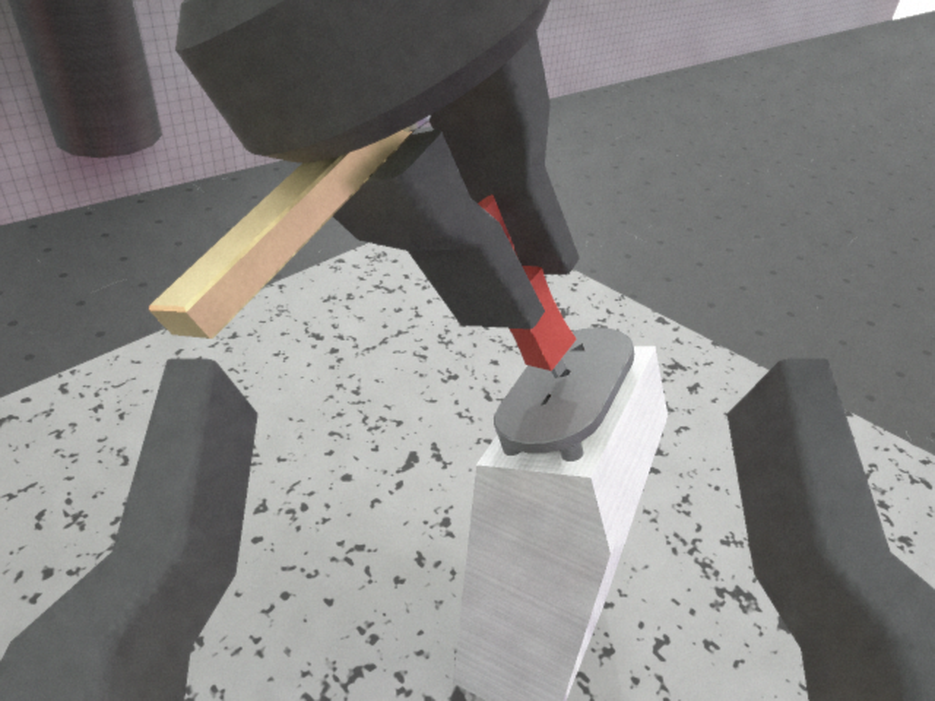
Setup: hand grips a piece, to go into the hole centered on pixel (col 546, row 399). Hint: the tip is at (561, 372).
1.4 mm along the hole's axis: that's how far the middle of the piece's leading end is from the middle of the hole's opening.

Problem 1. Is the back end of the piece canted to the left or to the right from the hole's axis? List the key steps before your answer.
Tip at (561, 372)
10 mm back along its center line: (546, 343)
If it were straight, that would be at (552, 337)
The difference has a component of 7.5 px to the left
At about 4.26 px/mm, that's 7.5 / 4.26 = 1.8 mm
Its back end leans asin(1.8 / 10) = 10° that way, so its tip points to the right
Final answer: left

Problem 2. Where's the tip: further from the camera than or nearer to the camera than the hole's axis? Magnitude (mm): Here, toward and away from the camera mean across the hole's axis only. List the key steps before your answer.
Tip at (561, 372), hole at (546, 399)
Gap along the axis ≈ 1.4 mm
Pushed straight in, it lands at (562, 376)
Its miss has a component of 17.9 px further from the camera
Scale that way ≈ 2.23 px/mm
Offset = 17.9 / 2.23 = 8.0 mm
Final answer: 8.0 mm further

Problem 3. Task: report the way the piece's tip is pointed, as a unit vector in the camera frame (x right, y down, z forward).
[0.44, 0.70, 0.56]
